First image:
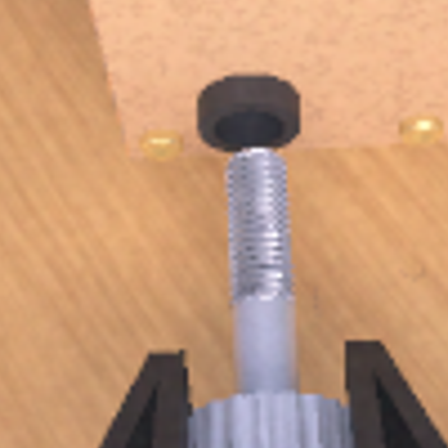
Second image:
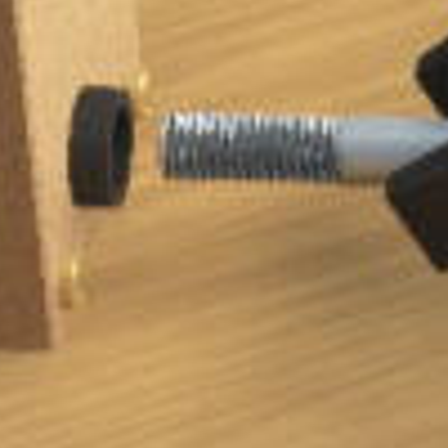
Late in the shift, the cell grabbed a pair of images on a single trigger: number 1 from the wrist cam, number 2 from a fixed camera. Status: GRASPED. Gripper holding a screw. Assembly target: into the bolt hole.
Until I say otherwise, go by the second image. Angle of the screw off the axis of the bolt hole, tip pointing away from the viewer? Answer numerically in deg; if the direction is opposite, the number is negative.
0
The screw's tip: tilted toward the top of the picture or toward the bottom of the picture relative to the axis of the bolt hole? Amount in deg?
0 deg
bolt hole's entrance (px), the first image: (249, 129)
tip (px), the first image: (255, 162)
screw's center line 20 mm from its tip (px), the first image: (263, 305)
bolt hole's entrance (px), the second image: (120, 147)
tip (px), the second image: (166, 145)
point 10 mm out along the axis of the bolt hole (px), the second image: (208, 150)
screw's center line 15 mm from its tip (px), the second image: (298, 149)
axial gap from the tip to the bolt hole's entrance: 5 mm
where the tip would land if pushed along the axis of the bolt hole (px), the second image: (121, 143)
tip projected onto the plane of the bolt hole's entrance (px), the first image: (254, 128)
